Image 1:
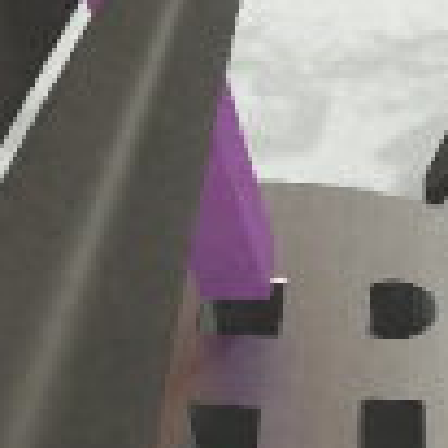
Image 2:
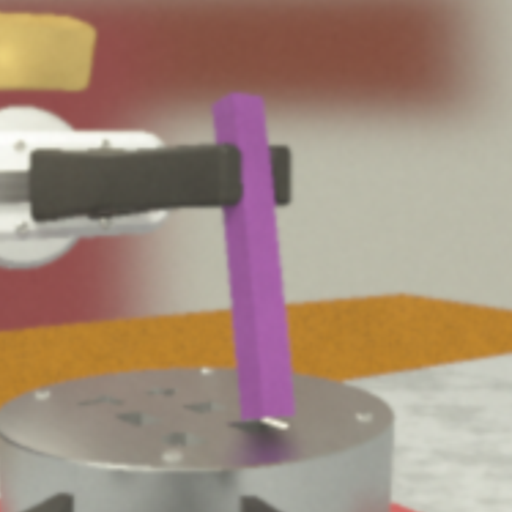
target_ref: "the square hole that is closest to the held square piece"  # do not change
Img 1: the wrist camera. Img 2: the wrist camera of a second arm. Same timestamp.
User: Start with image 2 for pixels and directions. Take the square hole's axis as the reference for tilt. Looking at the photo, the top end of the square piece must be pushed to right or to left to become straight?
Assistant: right
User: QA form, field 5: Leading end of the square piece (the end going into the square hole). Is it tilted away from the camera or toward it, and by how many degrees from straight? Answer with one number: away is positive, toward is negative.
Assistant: -14°
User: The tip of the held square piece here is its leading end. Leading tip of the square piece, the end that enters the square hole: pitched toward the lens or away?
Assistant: Toward the lens
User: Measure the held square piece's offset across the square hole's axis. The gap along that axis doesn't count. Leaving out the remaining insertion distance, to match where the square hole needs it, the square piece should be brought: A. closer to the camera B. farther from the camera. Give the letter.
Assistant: B
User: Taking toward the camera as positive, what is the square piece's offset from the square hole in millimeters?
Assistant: 3.0 mm
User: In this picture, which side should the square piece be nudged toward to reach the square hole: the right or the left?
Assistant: It should be nudged toward the left.
